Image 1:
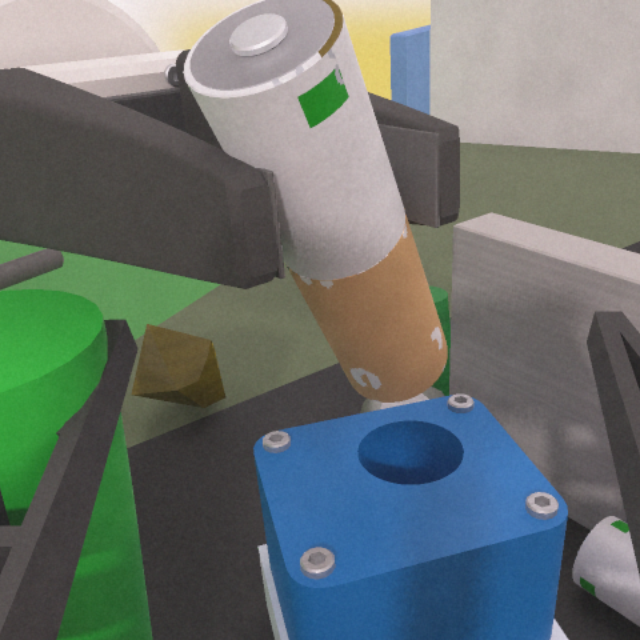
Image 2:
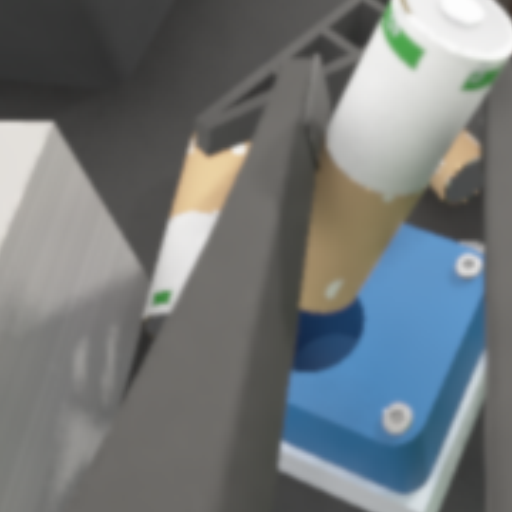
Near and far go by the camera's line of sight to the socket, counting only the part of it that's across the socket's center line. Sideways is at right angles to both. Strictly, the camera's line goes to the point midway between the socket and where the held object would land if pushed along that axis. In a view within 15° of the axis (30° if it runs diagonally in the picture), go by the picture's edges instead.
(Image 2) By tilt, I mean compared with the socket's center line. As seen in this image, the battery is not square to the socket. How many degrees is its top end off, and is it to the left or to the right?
28.3 degrees, to the right
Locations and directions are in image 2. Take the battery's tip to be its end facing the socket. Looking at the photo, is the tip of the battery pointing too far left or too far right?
It's pointing too far left.
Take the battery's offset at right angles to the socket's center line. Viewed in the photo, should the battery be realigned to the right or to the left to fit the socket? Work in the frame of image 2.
Left
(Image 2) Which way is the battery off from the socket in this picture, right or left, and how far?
Right, 3.4 mm
